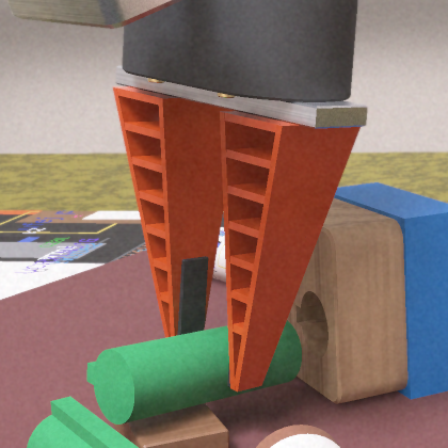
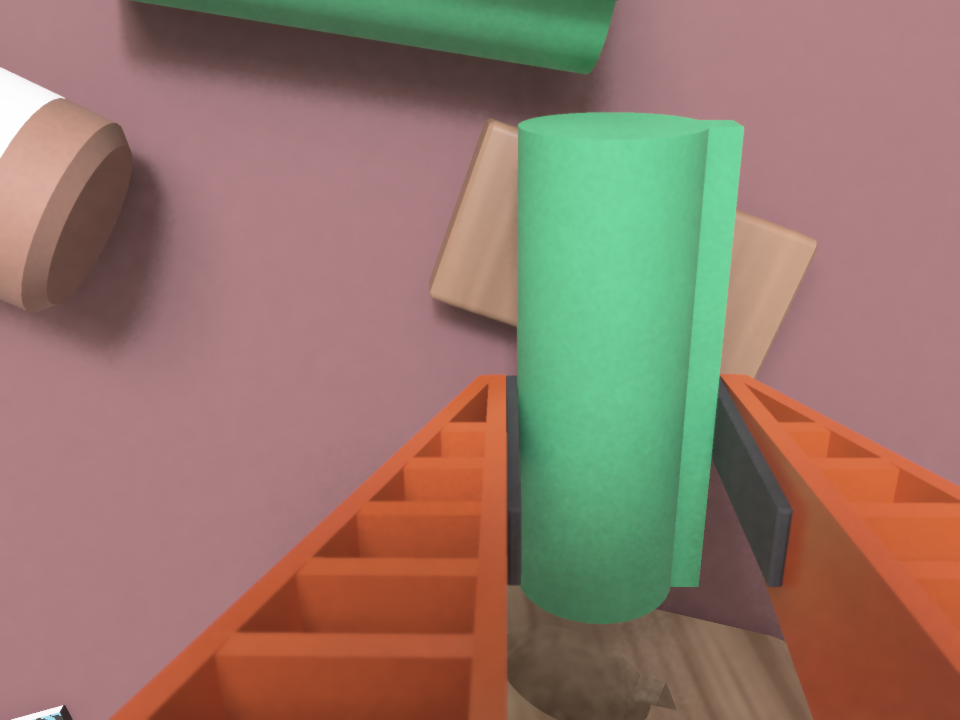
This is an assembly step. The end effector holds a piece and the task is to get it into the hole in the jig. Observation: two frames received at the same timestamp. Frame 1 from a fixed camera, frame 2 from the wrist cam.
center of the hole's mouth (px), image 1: (314, 324)
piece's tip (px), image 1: (280, 349)
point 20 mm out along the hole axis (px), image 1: (256, 335)
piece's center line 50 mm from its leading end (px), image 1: (148, 378)
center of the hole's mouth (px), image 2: (574, 674)
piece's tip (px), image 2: (592, 573)
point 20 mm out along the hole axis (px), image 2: (621, 550)
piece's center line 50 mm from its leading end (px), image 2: (608, 225)
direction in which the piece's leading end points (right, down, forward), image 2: [0.02, 0.92, 0.39]
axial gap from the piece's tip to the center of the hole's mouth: 12 mm
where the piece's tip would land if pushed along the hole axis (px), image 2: (565, 647)
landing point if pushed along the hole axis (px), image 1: (315, 342)

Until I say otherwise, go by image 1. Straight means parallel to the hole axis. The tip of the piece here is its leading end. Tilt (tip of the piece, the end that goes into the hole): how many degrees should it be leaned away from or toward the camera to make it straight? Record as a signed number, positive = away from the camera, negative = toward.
-18°

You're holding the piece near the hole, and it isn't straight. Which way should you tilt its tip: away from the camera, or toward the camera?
toward

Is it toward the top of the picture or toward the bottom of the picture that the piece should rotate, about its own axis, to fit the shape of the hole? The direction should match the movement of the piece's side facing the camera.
up

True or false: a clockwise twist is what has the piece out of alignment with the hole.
True

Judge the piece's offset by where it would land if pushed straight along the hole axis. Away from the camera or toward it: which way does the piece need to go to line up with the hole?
toward

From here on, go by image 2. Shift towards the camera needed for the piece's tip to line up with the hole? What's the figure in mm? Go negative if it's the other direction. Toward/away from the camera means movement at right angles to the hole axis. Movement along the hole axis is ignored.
6
